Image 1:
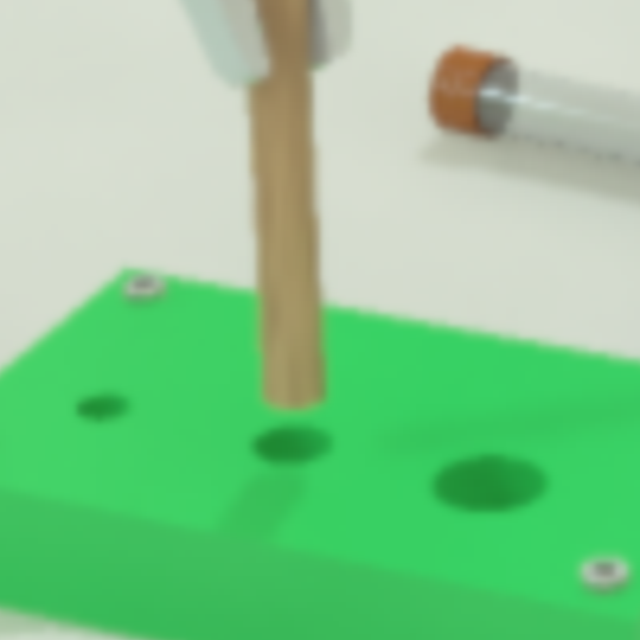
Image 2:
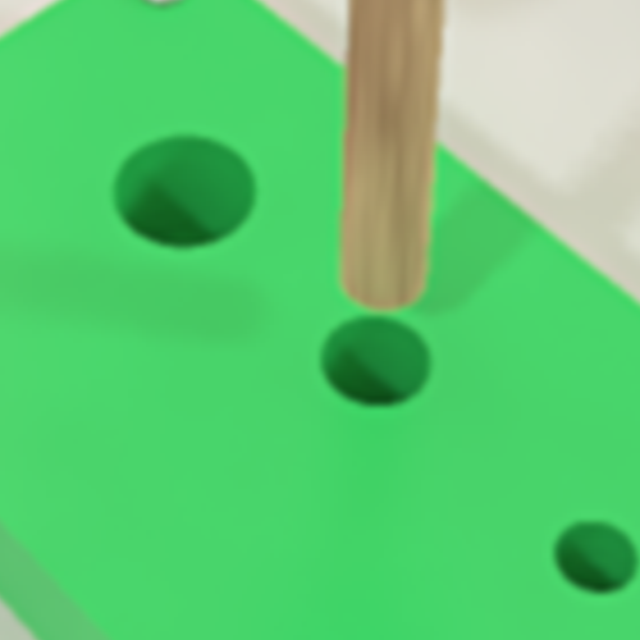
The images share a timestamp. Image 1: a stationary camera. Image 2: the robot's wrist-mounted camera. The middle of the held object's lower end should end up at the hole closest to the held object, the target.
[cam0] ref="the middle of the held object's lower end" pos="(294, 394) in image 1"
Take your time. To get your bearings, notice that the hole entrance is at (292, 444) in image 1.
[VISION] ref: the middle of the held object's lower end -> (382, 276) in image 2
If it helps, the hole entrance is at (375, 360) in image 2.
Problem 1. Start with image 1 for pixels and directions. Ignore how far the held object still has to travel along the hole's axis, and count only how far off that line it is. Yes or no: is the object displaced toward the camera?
Yes

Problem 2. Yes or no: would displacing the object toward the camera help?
No

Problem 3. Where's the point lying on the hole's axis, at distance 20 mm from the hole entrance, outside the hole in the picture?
(281, 270)

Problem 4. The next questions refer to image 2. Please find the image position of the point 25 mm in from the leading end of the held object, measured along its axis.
(393, 57)

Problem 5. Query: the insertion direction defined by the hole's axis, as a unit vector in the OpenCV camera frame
[0.10, 0.67, 0.74]

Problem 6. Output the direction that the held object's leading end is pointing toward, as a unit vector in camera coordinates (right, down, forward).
[0.10, 0.67, 0.73]

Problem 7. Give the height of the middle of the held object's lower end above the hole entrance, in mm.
7 mm

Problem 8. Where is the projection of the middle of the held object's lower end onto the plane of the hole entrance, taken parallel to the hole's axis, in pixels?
(379, 330)

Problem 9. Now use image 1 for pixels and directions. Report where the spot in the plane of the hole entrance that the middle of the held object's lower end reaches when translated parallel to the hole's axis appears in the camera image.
(298, 457)
